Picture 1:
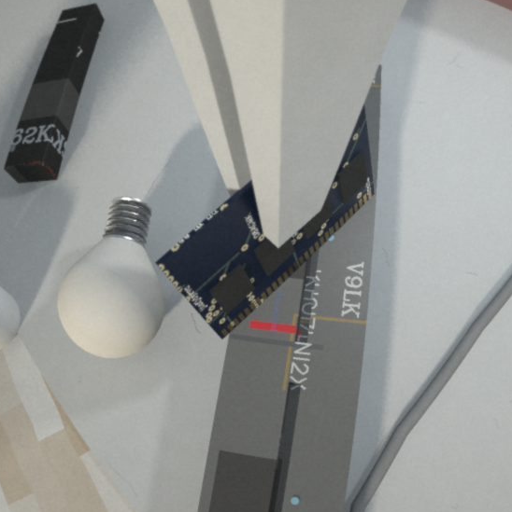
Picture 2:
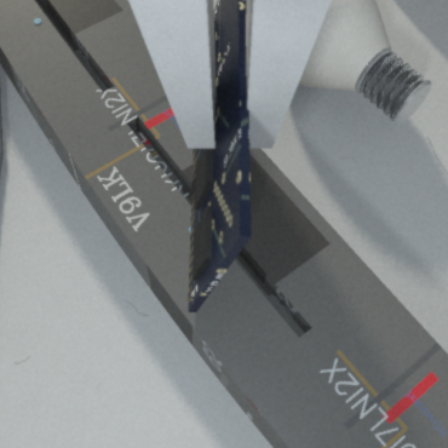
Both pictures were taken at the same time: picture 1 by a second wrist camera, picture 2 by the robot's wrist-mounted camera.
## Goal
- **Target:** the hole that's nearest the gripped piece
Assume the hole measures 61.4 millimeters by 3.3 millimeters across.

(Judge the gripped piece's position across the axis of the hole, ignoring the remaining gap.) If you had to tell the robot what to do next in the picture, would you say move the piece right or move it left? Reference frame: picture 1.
I'd say move it right.

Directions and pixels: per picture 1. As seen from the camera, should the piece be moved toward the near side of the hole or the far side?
far

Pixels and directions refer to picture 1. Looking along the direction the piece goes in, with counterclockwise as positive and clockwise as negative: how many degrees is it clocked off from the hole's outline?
-37°

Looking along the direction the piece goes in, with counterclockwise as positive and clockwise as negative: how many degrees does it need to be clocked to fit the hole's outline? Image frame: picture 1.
37°

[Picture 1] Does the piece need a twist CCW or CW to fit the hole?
It needs a 37° twist CCW.

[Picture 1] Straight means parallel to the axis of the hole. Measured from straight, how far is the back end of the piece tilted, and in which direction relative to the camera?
10°, away from the camera

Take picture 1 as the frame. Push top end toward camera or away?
toward

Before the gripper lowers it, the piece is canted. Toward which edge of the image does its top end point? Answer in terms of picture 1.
Left
